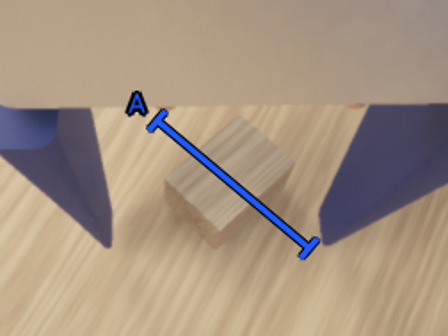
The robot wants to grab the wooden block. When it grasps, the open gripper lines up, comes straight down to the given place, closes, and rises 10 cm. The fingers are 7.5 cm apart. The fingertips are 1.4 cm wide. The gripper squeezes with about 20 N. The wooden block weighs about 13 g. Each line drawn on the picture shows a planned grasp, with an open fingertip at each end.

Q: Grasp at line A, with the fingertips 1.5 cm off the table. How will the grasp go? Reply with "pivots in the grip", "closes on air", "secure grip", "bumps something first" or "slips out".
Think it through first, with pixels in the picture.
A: Open fingertips: (157, 120) and (309, 248)
Way in: clear.
The fingers overlap it by 0.6 cm from their tips.
Width at the pads: 2.7 cm
Once gripped, the pads press on it head-on.
Weight: about 13 g
Center of mass: (227, 182), 0.1 cm horizontally from the middle of where it's gripped
The pads can hold that.
Answer: secure grip
